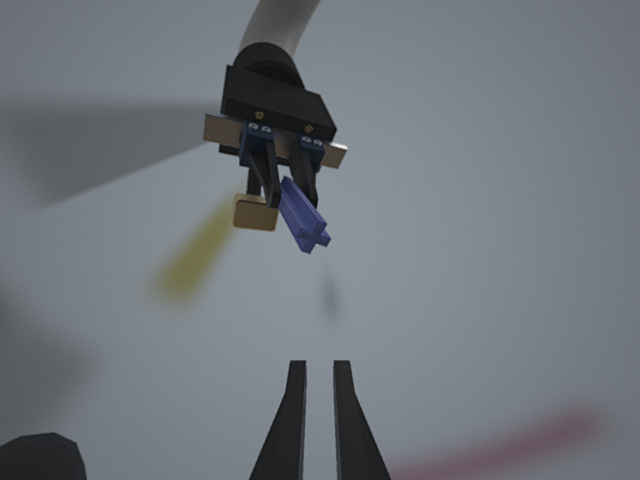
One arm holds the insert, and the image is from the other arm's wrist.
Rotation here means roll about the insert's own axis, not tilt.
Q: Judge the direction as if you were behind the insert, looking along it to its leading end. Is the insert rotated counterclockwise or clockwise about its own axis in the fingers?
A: Counterclockwise
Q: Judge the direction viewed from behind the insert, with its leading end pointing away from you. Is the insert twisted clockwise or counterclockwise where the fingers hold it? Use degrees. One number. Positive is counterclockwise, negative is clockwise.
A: 14
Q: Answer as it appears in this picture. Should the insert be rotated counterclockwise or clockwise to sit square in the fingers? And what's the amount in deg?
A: Counterclockwise, 14 deg
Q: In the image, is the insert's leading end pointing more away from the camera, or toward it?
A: Toward
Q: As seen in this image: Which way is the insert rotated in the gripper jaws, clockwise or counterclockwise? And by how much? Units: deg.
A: Clockwise, 14 deg
